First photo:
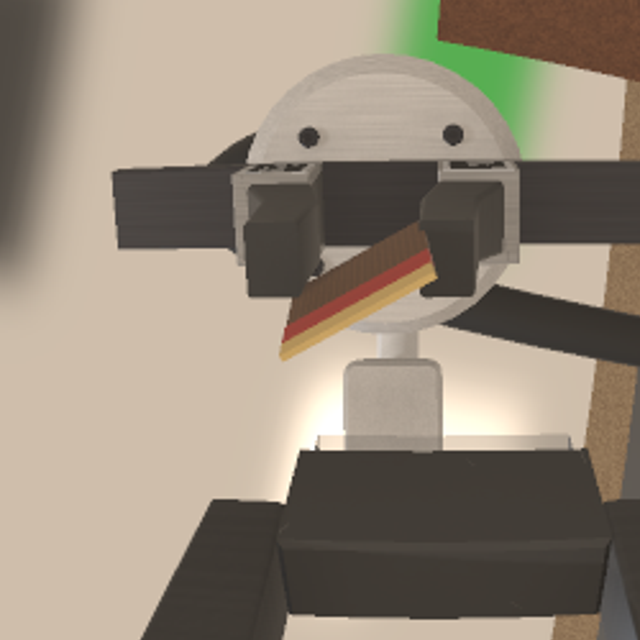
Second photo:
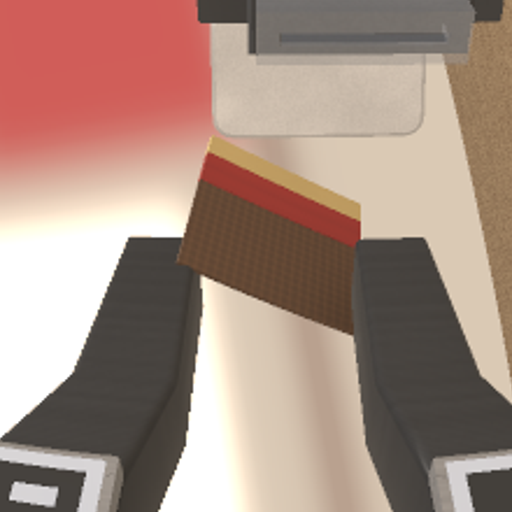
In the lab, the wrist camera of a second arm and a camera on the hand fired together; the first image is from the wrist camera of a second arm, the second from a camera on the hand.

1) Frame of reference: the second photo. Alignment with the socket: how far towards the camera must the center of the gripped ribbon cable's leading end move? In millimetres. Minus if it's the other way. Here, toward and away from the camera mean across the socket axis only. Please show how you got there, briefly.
Leading end at [286, 173], socket at [365, 39]
Gap along the axis ≈ 12.1 mm
Pushed straight in, it lands at [285, 125]
Its miss has a component of 77.0 px farther from the camera
Scale that way ≈ 5.19 px/mm
Offset = 77.0 / 5.19 = 14.8 mm
Final answer: +14.8

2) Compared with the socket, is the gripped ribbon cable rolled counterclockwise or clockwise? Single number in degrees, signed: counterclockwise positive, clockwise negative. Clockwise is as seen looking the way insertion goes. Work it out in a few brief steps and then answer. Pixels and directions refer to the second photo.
Across its leading end, its midline runs from [211, 137] to [358, 206]
Matched to the socket, that would run from [203, 167] to [371, 177]
So it's rolled about 28° clockwise
Final answer: -28

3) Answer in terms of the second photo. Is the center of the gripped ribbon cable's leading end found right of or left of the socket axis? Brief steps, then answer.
Leading end at [286, 173], socket at [365, 39]
Gap along the axis ≈ 12.1 mm
Pushed straight in, it lands at [285, 125]
Its miss has a component of 89.7 px left
Scale that way ≈ 6.26 px/mm
Offset = 89.7 / 6.26 = 14.3 mm
Final answer: left

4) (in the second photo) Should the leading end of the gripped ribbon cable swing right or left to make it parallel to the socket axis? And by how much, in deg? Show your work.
Leading end at [286, 173]
20 mm back along its center line: [274, 269]
If it were straight, that would be at [289, 271]
The difference has a component of 13.9 px left
At about 7.66 px/mm, that's 13.9 / 7.66 = 1.8 mm
Its tail end leans asin(1.8 / 20) = 5° that way, so its leading end points right
Final answer: left, 5 deg

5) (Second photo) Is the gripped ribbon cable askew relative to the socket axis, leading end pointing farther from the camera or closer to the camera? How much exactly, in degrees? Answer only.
farther, 1 deg

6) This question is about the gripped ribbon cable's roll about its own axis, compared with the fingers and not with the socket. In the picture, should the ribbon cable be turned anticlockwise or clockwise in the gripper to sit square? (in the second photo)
anticlockwise

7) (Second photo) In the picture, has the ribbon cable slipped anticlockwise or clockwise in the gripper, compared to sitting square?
clockwise
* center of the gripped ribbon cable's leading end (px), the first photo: [356, 318]
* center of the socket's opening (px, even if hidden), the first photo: [443, 464]
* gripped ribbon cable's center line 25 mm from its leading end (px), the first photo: [357, 258]
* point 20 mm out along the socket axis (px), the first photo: [443, 390]
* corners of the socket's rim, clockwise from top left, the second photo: [281, 35], [448, 34], [447, 43], [281, 43]
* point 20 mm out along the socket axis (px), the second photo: [382, 115]
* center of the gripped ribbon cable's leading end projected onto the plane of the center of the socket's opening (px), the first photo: [346, 358]

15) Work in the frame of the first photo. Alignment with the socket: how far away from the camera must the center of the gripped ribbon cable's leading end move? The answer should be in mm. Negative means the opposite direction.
+15.1

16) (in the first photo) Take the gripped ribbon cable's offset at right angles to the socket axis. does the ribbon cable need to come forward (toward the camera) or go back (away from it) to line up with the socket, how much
back, 15.1 mm

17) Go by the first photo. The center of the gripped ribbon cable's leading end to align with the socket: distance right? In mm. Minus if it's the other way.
+14.1
